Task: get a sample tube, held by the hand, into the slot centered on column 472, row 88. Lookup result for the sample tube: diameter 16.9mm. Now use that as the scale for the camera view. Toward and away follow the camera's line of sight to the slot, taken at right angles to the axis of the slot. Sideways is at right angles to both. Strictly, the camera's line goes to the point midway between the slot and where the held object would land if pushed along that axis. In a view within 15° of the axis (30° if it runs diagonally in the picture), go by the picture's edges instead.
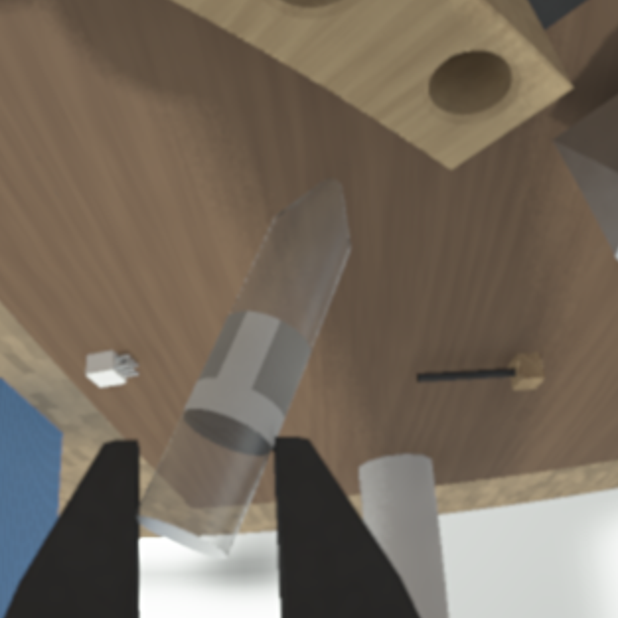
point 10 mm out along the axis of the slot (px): (484, 121)
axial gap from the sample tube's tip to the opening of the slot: 10.5 mm
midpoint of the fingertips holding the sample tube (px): (206, 442)
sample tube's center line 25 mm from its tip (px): (295, 274)

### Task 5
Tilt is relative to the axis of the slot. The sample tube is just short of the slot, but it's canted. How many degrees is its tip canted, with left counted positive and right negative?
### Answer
-22.4°
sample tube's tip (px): (332, 185)

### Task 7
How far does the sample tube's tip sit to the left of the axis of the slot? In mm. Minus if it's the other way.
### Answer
34.7

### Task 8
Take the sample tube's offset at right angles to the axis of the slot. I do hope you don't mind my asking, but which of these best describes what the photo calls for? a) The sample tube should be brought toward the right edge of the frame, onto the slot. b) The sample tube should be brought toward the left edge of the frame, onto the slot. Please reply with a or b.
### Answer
a
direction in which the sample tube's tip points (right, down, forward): [0.38, -0.82, 0.42]
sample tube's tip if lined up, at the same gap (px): (485, 123)
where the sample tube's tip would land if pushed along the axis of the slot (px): (327, 149)

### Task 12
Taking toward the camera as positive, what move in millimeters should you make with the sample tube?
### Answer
8.2 mm

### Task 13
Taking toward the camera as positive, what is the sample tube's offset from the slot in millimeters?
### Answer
-8.2 mm
